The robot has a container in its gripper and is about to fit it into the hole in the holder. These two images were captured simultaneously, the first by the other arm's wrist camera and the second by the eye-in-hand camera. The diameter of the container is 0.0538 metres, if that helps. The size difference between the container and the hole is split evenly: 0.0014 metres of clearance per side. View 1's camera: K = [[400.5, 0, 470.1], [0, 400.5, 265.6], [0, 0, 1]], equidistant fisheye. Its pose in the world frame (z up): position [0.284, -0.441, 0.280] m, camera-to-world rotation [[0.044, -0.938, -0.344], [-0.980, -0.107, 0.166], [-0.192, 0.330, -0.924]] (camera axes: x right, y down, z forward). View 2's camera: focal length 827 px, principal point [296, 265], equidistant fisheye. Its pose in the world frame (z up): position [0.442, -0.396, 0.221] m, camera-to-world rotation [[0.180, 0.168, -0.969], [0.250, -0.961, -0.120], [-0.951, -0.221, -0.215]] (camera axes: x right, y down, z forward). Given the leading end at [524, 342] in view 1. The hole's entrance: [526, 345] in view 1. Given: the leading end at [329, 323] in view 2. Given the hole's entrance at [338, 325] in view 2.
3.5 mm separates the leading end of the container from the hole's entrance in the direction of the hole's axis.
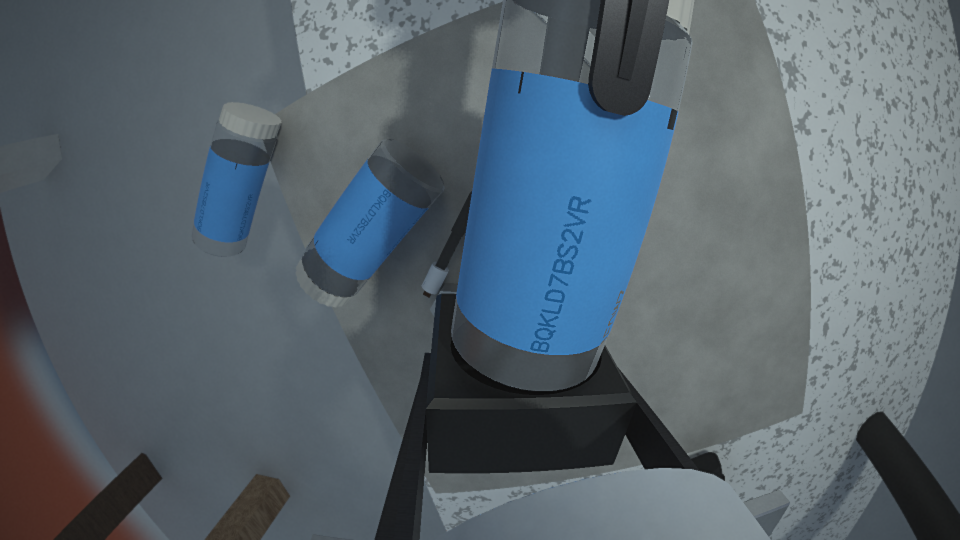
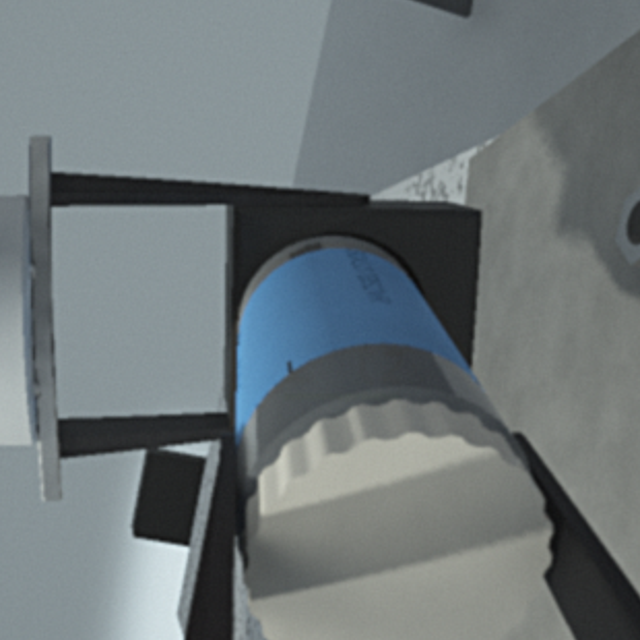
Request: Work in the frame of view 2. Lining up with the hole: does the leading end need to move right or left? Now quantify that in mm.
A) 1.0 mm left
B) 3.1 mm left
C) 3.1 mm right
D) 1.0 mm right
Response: C
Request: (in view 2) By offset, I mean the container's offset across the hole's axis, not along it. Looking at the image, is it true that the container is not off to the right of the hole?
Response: Yes
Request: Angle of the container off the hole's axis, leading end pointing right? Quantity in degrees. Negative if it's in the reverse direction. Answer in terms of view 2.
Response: 4.8
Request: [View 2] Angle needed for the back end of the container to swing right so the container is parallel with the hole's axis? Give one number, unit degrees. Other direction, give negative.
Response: 4.8
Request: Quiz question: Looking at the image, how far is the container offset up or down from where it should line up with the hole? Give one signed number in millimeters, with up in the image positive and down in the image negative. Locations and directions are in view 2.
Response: +1.7 mm
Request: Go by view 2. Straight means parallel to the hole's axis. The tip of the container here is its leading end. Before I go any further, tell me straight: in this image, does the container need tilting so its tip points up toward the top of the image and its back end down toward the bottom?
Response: No
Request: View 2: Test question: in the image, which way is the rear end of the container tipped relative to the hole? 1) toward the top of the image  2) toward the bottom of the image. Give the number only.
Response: 2
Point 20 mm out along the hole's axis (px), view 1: [532, 297]
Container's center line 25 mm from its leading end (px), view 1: [541, 282]
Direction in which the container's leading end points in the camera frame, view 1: [-0.15, 0.88, 0.45]
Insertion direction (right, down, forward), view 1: [-0.04, 0.92, 0.38]
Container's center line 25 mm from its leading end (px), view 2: [338, 354]
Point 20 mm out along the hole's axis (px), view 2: [351, 342]
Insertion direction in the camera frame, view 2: [-0.14, -0.16, 0.98]
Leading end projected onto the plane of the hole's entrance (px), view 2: [327, 320]
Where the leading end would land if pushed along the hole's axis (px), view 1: [523, 350]
